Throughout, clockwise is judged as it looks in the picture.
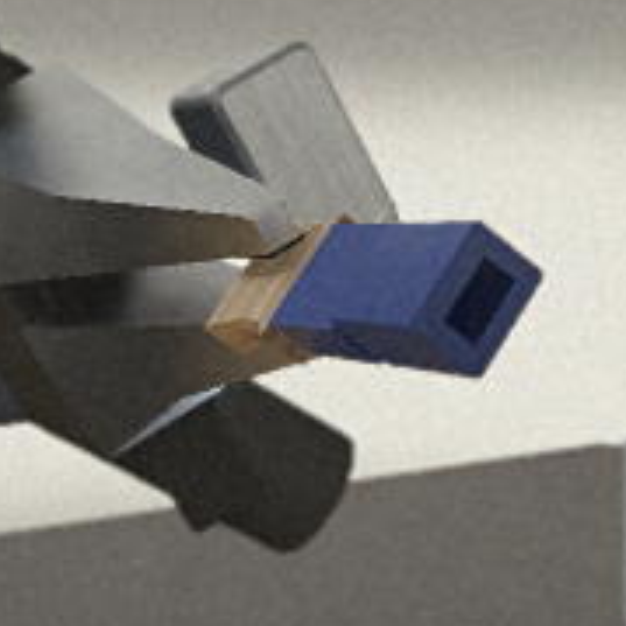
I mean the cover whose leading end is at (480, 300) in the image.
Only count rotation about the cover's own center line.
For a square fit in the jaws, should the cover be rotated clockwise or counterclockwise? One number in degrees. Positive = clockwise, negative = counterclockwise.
+25
